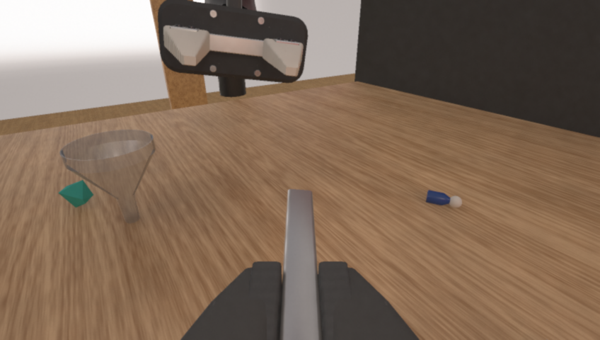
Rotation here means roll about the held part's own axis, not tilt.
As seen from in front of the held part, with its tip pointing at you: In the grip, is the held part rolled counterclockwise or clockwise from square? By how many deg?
6 degrees counterclockwise
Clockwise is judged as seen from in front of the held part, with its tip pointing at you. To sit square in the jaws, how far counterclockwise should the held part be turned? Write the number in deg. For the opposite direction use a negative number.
-6
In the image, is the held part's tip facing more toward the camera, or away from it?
Away
